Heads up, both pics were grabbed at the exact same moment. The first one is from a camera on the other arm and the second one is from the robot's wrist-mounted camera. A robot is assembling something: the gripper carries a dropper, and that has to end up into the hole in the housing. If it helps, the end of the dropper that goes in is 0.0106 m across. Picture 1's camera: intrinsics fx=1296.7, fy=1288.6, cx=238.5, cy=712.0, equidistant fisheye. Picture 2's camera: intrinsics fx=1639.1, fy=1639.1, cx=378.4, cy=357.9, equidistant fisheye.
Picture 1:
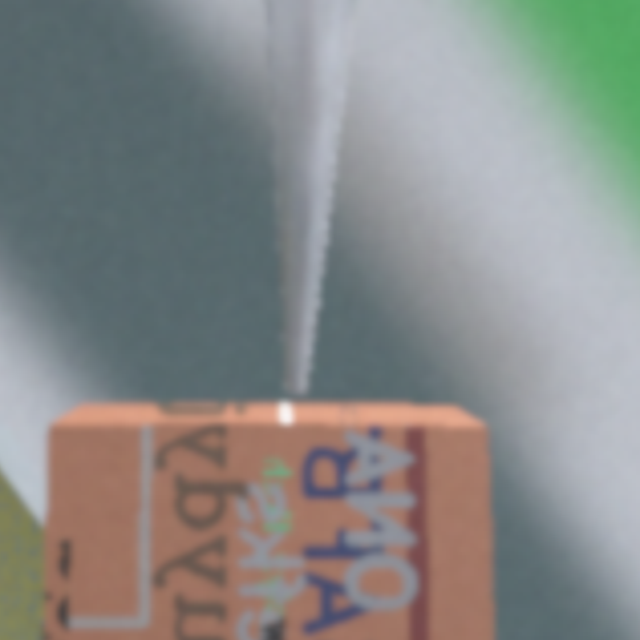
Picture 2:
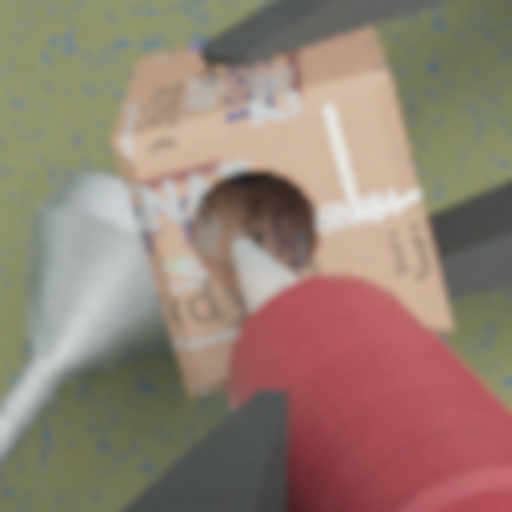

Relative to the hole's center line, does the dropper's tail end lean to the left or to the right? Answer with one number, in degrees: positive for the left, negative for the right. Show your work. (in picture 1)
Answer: Tip at (295, 392)
30 mm back along its center line: (306, 110)
If it were straight, that would be at (292, 130)
The difference has a component of 14.8 px to the right
At about 9.61 px/mm, that's 14.8 / 9.61 = 1.5 mm
Its tail end leans asin(1.5 / 30) = 3° that way, so its tip points to the left
=> -3
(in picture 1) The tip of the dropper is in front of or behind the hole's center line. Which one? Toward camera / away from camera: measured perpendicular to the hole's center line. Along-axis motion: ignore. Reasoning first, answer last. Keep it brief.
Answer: Picture 1: tip at (295, 392), hole at (290, 456)
Picture 2: tip at (240, 248), hole at (255, 231)
Let g be the gap along the axis, d the offset away from picture 1's camera, and s the offset to the right in picture 1
s ≈ 0.6 mm
In picture 1 it looks 6.5 mm out along the axis: 0.97 g - 0.24 d = 6.5
In picture 2 it looks -1.7 mm across the axis (right is positive): -0.97 d - 0.23 s = -1.7
Solving: g = 7.1 mm, d = 1.6 mm
=> Behind
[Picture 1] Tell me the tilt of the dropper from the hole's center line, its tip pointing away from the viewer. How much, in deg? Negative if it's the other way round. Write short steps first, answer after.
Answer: Tip at (295, 392)
30 mm back along its center line: (306, 110)
If it were straight, that would be at (292, 130)
The difference has a component of 24.6 px toward the viewer
At about 4.45 px/mm, that's 24.6 / 4.45 = 5.5 mm
Its tail end leans asin(5.5 / 30) = 11° that way, so its tip points away from the viewer
=> 11
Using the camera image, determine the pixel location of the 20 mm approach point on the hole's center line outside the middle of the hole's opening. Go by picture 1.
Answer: (288, 269)
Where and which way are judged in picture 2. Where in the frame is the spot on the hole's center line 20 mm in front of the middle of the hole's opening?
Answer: (254, 285)
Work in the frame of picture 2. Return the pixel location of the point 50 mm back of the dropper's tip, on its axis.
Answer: (326, 369)
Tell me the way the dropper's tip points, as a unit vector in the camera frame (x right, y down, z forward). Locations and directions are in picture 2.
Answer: [-0.24, -0.29, 0.93]
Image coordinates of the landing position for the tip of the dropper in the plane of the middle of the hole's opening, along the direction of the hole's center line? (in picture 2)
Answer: (241, 230)
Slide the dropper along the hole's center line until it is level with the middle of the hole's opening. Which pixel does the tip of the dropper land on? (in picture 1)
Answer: (295, 460)
